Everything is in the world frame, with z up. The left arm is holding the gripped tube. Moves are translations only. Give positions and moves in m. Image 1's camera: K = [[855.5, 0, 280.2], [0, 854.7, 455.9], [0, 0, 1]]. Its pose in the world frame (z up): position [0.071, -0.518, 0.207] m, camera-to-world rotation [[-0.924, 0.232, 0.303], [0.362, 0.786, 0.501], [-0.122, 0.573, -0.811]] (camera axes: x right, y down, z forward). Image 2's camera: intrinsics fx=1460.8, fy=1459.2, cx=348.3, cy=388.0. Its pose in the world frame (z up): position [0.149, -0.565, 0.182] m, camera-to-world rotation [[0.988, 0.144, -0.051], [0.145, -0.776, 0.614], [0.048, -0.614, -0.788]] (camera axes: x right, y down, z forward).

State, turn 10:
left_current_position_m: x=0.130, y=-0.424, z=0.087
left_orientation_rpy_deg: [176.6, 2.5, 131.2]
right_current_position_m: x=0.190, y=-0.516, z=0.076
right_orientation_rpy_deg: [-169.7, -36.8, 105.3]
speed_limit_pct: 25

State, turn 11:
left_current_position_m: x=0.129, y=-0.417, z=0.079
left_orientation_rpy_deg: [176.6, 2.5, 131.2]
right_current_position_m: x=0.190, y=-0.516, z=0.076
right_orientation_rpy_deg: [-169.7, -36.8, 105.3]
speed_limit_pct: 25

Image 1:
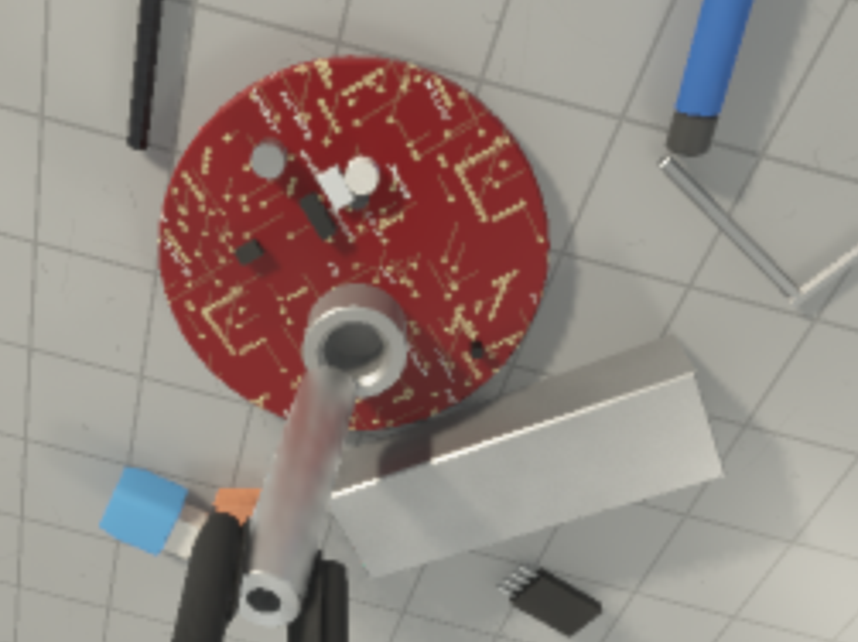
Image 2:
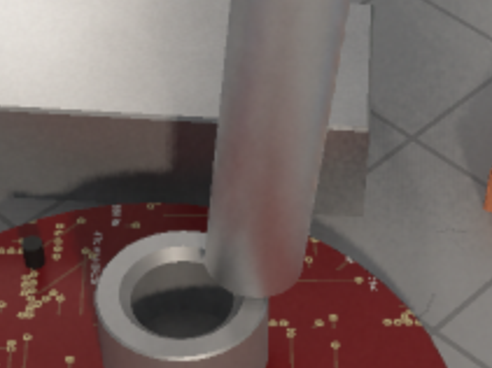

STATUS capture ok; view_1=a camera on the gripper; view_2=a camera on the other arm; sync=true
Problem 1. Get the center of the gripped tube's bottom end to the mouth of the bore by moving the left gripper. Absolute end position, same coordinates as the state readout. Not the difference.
x=0.120, y=-0.424, z=0.078
